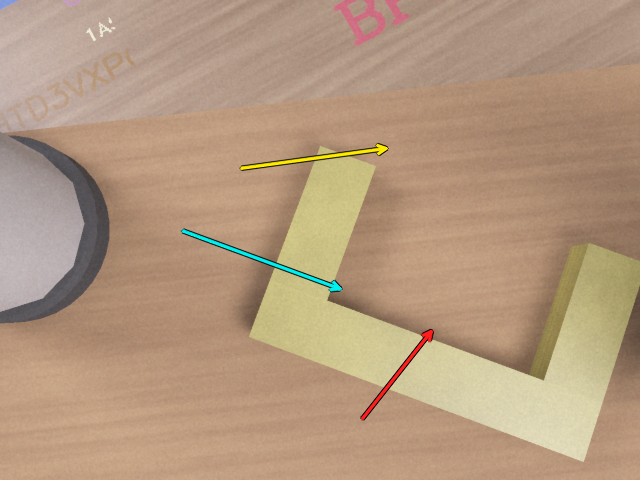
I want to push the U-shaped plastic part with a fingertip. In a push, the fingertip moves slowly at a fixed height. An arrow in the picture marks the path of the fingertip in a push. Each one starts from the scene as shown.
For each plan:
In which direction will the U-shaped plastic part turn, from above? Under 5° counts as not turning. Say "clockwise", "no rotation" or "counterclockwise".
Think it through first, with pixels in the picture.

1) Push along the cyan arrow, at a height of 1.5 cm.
Center of mass: (436, 323)
Path: (183, 231) to (339, 288)
The line of the push goes through the center of mass.
That leaves almost no lever to turn it.
Answer: no rotation

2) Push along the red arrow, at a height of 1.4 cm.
Center of mass: (436, 323)
Path: (362, 418) to (431, 331)
The line of the push goes through the center of mass.
That leaves almost no lever to turn it.
Answer: no rotation
